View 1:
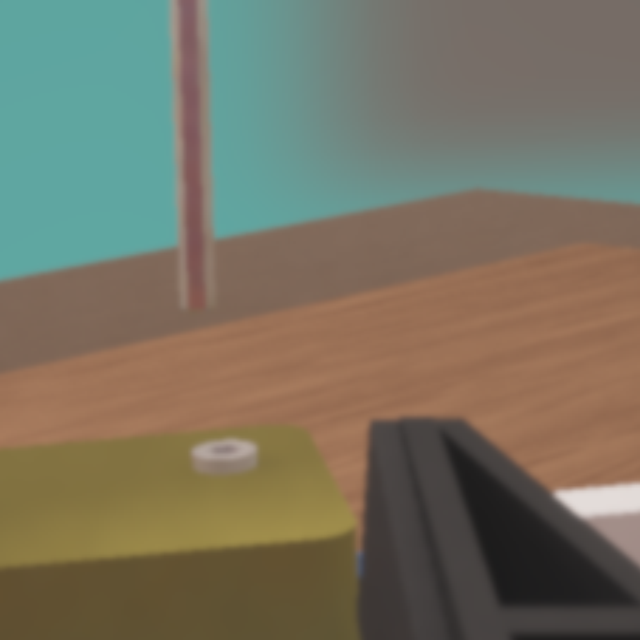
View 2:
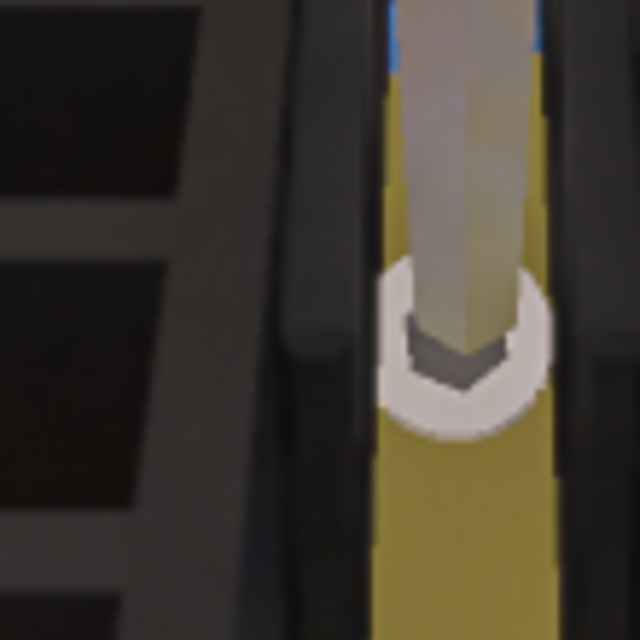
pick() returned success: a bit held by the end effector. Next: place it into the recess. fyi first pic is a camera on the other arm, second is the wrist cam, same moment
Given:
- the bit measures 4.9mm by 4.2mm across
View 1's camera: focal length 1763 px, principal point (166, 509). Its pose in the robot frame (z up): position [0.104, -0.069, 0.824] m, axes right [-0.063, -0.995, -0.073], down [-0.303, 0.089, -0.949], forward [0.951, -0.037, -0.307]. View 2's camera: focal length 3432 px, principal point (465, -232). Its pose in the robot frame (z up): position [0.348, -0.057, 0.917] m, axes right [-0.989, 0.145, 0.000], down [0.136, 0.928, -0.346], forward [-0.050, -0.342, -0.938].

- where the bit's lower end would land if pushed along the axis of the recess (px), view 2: (466, 386)
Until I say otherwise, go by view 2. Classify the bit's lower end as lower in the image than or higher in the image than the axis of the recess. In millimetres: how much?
2.3 mm lower
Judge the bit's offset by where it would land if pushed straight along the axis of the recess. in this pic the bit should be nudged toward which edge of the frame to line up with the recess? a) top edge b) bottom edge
a
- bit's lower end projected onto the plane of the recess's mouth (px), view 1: (207, 451)
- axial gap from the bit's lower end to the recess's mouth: 20.4 mm
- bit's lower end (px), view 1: (198, 309)
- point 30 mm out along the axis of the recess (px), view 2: (454, 192)
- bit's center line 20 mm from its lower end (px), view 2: (466, 168)
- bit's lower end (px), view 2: (466, 299)
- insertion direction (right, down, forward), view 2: [0.00, 0.35, 0.94]
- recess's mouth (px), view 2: (456, 337)
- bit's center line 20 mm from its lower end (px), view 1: (193, 162)
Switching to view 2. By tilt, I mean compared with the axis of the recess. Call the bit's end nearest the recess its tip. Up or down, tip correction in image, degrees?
Up 2°
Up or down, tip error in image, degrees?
Down 2°
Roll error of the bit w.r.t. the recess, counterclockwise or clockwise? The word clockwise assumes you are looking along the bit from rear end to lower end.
clockwise
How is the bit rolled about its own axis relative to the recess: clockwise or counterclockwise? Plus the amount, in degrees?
8° clockwise
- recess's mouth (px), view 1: (224, 449)
